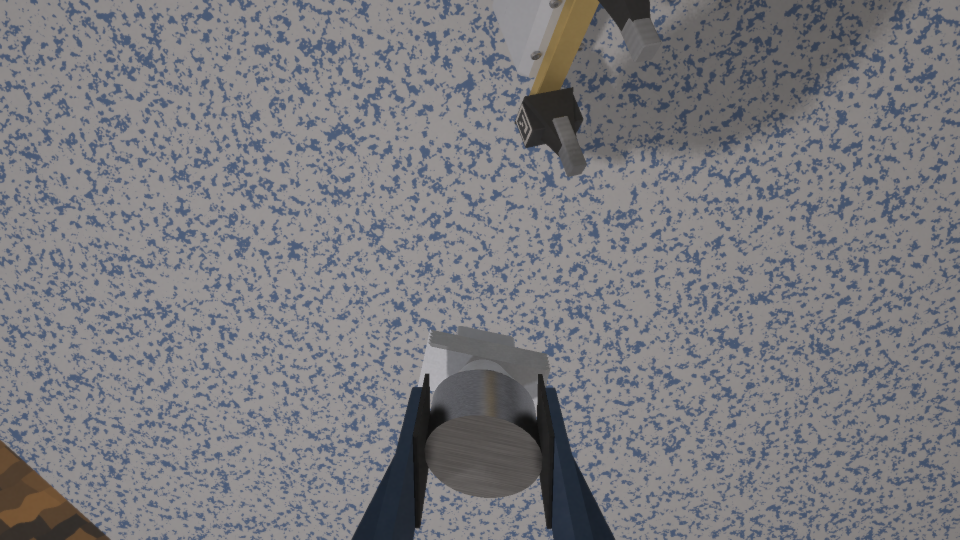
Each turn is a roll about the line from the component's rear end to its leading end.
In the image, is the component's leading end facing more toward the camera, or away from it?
away
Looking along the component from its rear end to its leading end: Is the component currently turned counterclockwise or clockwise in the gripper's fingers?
clockwise
